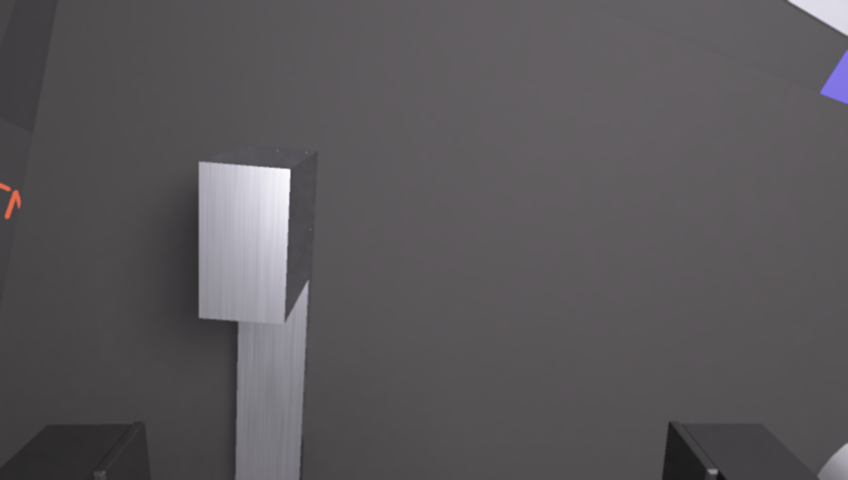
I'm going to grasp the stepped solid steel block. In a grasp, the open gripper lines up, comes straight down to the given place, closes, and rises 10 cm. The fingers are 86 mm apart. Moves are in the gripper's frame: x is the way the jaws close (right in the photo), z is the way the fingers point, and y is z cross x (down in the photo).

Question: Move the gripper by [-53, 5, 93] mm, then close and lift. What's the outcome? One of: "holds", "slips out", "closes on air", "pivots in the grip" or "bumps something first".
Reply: closes on air

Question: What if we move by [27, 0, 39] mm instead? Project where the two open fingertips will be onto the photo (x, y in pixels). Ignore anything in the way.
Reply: [339, 370] and [707, 370]

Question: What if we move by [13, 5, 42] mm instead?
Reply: [284, 386] and [644, 386]
